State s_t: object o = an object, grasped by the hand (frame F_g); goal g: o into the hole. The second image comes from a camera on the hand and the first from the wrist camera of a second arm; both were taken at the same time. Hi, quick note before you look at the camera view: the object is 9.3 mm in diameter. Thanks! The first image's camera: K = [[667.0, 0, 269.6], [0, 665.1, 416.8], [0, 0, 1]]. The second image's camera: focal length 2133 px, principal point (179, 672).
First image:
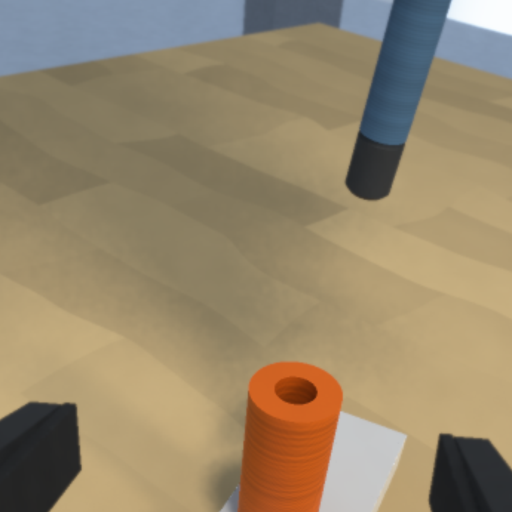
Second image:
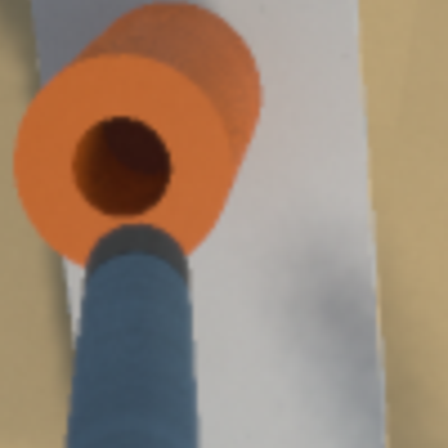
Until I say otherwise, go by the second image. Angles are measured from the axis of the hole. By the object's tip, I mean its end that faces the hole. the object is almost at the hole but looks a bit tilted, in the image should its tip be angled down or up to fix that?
its tip should be angled down.
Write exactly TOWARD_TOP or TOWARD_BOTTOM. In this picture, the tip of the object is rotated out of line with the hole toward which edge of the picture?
TOWARD_TOP
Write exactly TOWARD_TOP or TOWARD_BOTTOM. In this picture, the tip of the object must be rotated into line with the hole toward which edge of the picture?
TOWARD_BOTTOM
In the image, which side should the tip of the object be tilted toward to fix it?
Right
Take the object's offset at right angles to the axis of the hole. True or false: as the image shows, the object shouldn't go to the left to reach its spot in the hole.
False
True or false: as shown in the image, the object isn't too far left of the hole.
True
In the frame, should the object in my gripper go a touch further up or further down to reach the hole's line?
down
